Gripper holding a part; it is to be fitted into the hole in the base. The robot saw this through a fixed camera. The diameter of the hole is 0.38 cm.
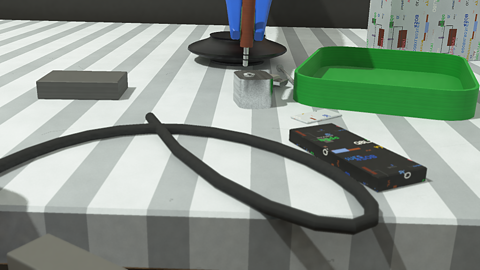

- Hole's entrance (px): (249, 74)
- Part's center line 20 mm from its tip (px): (246, 38)
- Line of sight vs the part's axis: 79°
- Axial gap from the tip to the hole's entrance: 7.1 mm
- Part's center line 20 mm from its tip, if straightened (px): (245, 38)
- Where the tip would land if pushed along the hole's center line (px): (245, 75)

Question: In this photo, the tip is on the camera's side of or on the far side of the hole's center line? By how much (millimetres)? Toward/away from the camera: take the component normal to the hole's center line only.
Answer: Hard to tell from this view: somewhere between 18.0 mm to the camera's side and 3.0 mm to the camera's side. I'd look again from closer, or from another side.

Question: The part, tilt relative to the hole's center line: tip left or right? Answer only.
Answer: Left

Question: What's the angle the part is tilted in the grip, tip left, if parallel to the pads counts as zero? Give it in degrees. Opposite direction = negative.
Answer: 0
